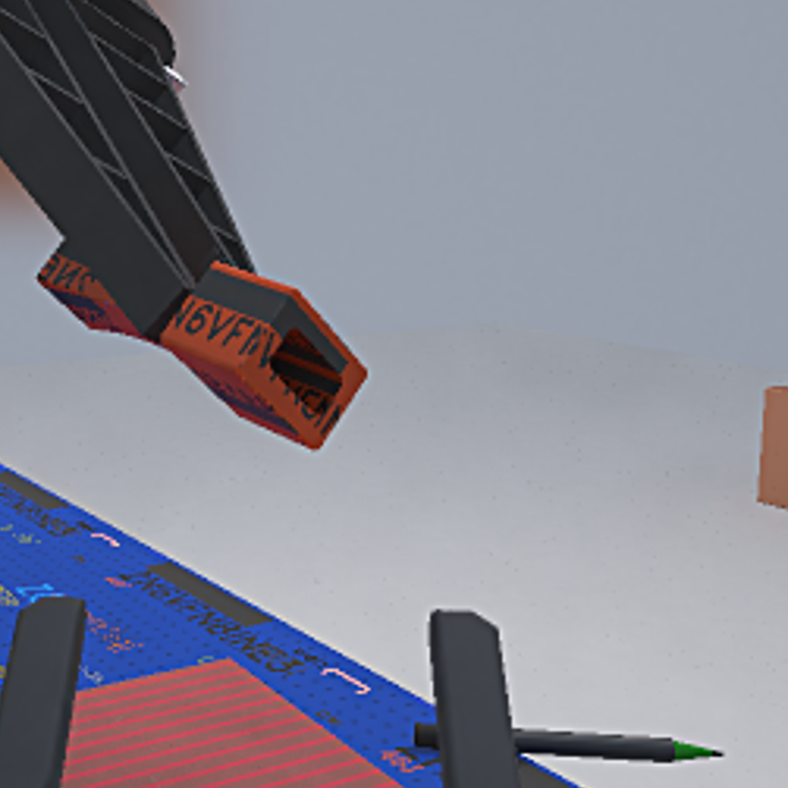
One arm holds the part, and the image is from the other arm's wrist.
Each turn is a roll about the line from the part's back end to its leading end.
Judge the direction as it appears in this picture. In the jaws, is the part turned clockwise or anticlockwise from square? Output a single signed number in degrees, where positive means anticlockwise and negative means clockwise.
-15
